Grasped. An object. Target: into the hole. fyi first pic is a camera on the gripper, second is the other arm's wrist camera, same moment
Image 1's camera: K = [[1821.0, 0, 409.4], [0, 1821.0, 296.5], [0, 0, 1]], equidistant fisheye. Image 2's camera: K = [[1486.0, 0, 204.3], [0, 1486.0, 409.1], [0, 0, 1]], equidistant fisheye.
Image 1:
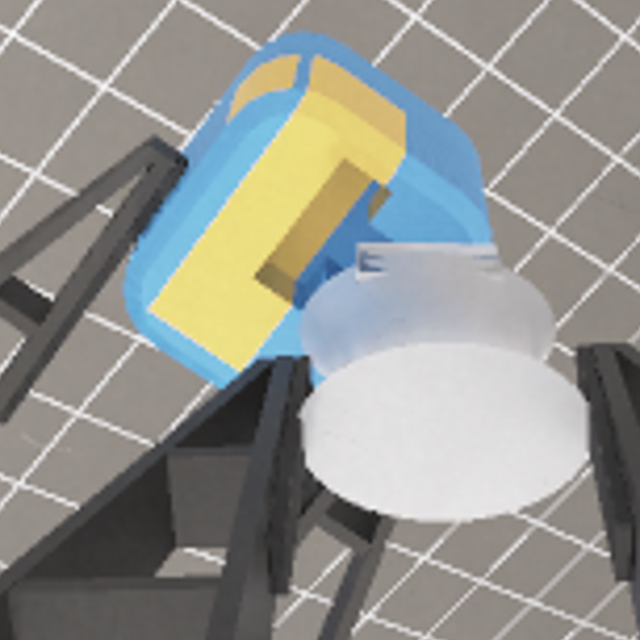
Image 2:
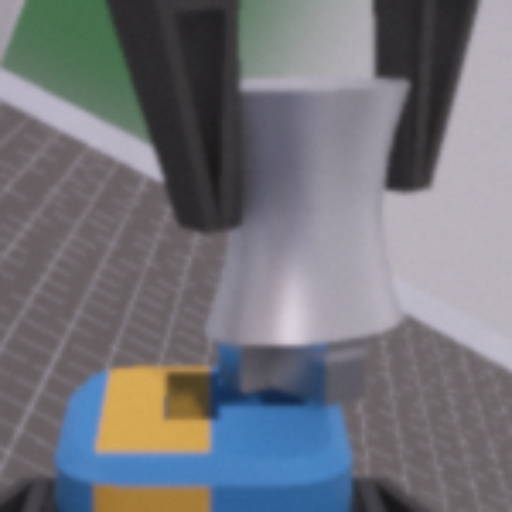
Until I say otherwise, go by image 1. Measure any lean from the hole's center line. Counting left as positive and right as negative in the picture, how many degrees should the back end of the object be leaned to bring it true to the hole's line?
2°

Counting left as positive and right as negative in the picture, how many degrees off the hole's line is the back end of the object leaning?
-2°

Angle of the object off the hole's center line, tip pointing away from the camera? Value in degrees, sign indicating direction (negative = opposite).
3

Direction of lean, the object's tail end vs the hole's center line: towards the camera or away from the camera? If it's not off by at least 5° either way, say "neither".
neither

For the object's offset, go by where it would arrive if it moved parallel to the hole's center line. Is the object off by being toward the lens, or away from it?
Away from the lens, 4.4 mm.

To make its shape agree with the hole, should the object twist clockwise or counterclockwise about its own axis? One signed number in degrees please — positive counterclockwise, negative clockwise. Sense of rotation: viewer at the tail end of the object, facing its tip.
55
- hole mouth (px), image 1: (361, 262)
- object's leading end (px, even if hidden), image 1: (423, 307)
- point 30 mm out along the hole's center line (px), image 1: (356, 383)
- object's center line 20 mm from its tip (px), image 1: (436, 377)
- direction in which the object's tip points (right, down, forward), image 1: [-0.05, -0.31, 0.95]
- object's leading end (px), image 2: (305, 388)
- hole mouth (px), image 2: (235, 395)
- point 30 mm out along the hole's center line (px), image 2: (237, 122)
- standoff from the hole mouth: 0.7 mm
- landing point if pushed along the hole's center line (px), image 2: (304, 394)
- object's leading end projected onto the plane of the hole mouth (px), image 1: (423, 304)
